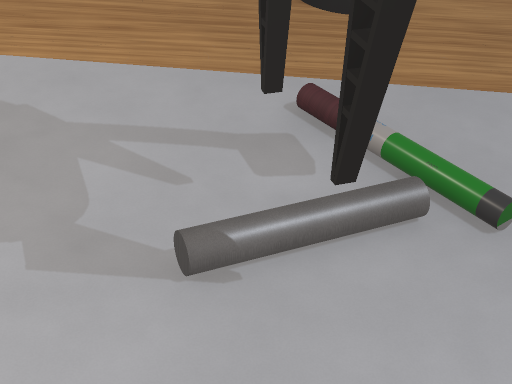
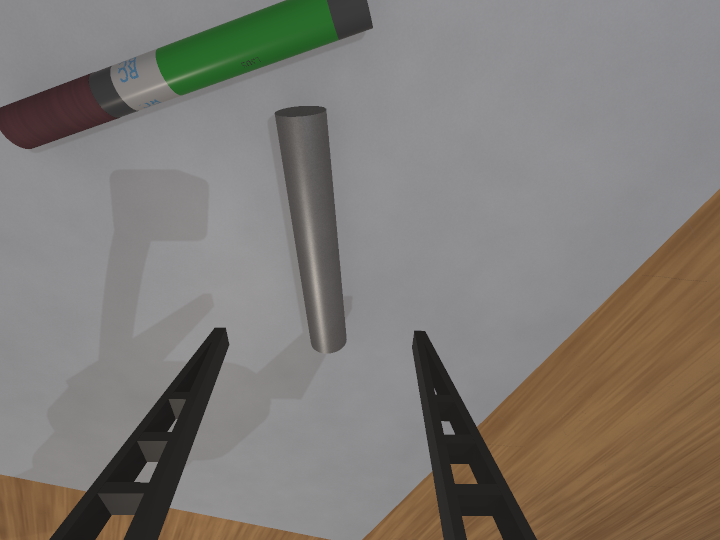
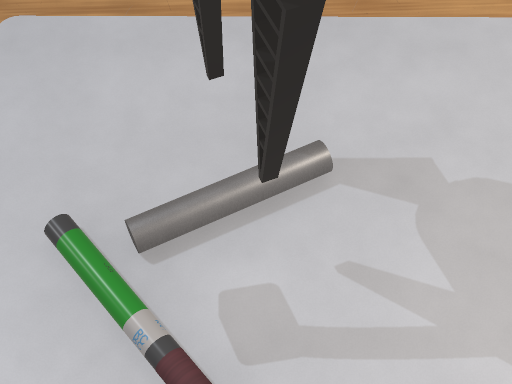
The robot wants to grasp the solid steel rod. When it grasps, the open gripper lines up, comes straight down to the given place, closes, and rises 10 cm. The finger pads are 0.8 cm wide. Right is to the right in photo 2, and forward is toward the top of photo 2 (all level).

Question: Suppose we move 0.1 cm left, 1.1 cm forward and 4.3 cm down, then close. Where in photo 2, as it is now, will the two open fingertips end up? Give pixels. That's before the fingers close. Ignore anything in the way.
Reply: [248, 249] and [401, 253]

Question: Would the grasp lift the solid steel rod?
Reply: No

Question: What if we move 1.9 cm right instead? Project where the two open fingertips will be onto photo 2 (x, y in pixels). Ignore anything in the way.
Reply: [279, 335] and [464, 338]

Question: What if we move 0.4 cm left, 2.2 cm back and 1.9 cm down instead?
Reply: [239, 344] and [394, 346]

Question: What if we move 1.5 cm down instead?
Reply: [238, 310] and [408, 312]

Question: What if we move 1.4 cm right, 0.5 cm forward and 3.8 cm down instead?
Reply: [282, 267] and [435, 269]
